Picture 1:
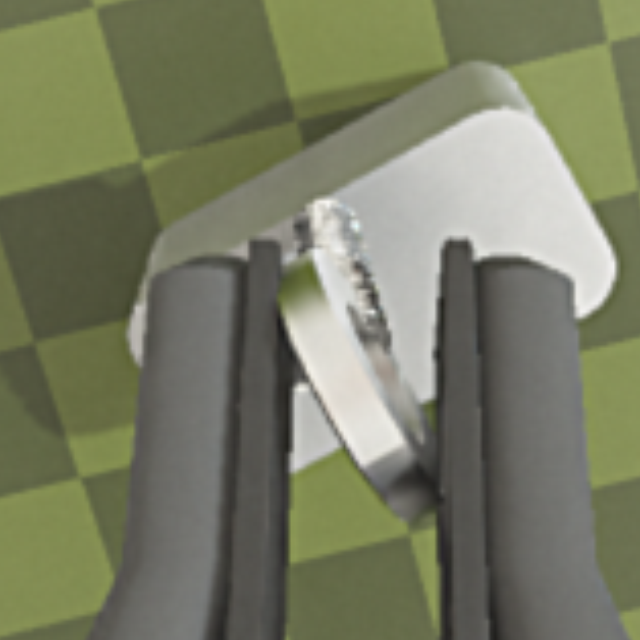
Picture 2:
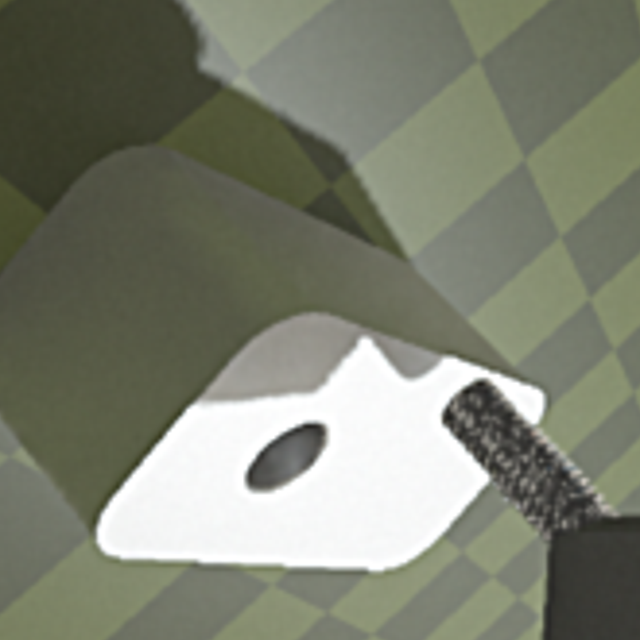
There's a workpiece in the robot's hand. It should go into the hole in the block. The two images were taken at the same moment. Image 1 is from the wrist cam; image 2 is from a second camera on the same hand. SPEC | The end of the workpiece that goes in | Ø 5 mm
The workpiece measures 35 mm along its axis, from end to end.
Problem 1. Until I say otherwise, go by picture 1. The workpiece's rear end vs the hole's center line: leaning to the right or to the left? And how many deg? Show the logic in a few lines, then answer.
Tip at (325, 228)
30 mm back along its center line: (370, 414)
If it were straight, that would be at (332, 410)
The difference has a component of 38.9 px to the right
At about 17.78 px/mm, that's 38.9 / 17.78 = 2.2 mm
Its rear end leans asin(2.2 / 30) = 4° that way, so its tip points to the left
Answer: Right, 4°
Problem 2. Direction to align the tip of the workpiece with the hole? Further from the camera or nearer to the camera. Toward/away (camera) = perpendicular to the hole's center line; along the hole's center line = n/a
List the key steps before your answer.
Picture 1: tip at (325, 228), hole at (296, 354)
Picture 2: tip at (464, 399), hole at (288, 457)
Let g be the gap along the axis, d the offset away from picture 1's camera, and s the offset to the right in picture 1
s ≈ 2.4 mm
In picture 1 it looks -9.6 mm out along the axis: 0.42 g + 0.91 d - 0.02 s = -9.6
In picture 2 it looks 4.4 mm out along the axis: 0.88 g - 0.07 d + 0.48 s = 4.4
Solving: g = 2.8 mm, d = -11.8 mm
Answer: Further
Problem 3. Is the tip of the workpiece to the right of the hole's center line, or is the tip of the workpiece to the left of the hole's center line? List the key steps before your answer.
Tip at (325, 228), hole at (296, 354)
Gap along the axis ≈ 2.8 mm
Pushed straight in, it lands at (324, 216)
Its miss has a component of 29.4 px to the right
Scale that way ≈ 12.49 px/mm
Offset = 29.4 / 12.49 = 2.4 mm
Answer: Right
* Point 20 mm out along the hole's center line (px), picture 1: (293, 482)
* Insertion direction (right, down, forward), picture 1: [-0.05, -0.24, 0.97]
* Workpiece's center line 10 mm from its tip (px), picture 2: (558, 502)
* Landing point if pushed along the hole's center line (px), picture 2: (439, 373)
